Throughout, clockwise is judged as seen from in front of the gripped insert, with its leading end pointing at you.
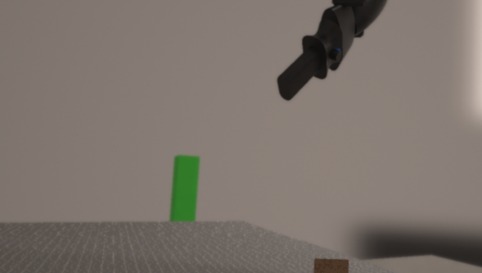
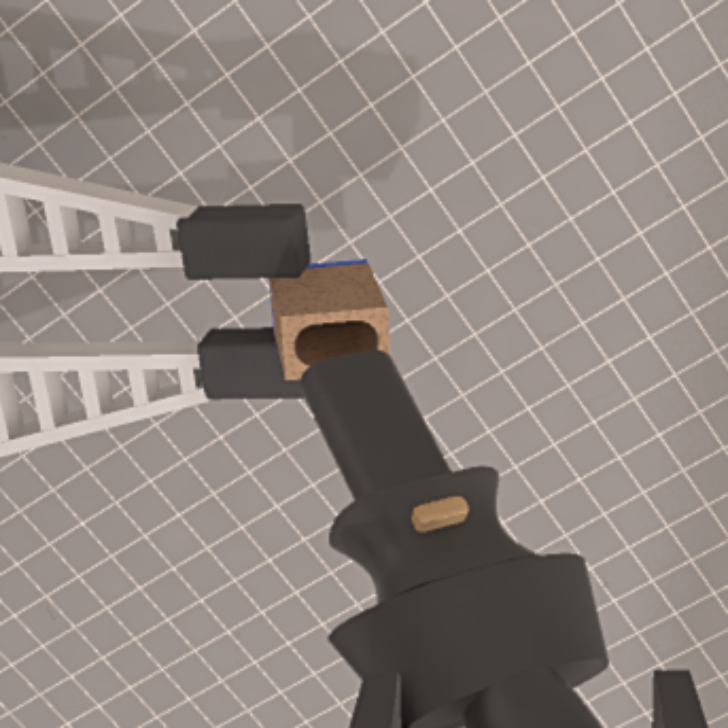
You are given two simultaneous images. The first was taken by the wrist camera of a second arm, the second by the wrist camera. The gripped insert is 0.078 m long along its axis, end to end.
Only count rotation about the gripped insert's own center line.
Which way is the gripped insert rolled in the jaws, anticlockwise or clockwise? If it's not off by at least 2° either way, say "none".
Anticlockwise
